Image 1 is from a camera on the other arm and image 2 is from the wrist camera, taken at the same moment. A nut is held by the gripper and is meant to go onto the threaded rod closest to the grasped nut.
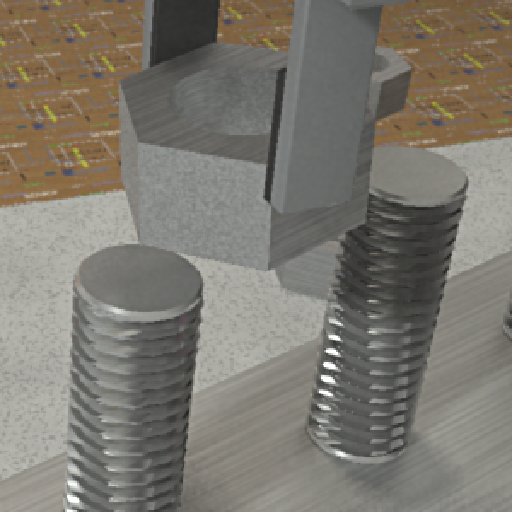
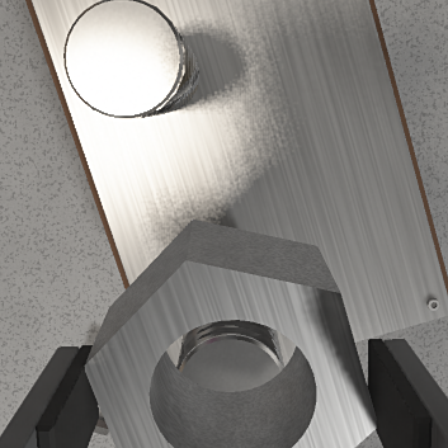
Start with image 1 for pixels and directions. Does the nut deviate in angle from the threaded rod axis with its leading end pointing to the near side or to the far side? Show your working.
Leading end at [238, 199]
20 mm back along its center line: [241, 100]
If it were straight, that would be at [250, 98]
The difference has a component of 2.3 px to the near side
At about 2.6 px/mm, that's 2.3 / 2.6 = 0.9 mm
Its rear end leans asin(0.9 / 20) = 3° that way, so its leading end points to the far side
Answer: far side
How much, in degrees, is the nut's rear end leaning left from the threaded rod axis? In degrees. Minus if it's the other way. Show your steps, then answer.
Leading end at [238, 199]
20 mm back along its center line: [241, 100]
If it were straight, that would be at [250, 98]
The difference has a component of 8.8 px left
At about 6.05 px/mm, that's 8.8 / 6.05 = 1.5 mm
Its rear end leans asin(1.5 / 20) = 4° that way, so its leading end points right
Answer: 4
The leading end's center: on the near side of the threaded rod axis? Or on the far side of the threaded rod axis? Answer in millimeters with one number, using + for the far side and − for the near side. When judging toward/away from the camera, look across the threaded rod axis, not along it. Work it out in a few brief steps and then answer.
Image 1: leading end at [238, 199], threaded rod at [139, 276]
Image 2: leading end at [230, 331], threaded rod at [231, 389]
Let g be the gap along the axis, d the offset away from image 1's camera, and s the offset to the right in image 1
s ≈ 15.9 mm
In image 1 it looks 15.0 mm out along the axis: 0.83 g + 0.56 d - 0.02 s = 15.0
In image 2 it looks 0.1 mm across the axis (right is positive): -0.89 d + 0.47 s = 0.1
Solving: g = 12.9 mm, d = 8.3 mm
Answer: 8.3
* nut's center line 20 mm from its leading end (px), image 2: [233, 395]
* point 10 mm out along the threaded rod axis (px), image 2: [231, 415]
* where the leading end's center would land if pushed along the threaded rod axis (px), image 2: [230, 306]
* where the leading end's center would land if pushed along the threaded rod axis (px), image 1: [230, 261]
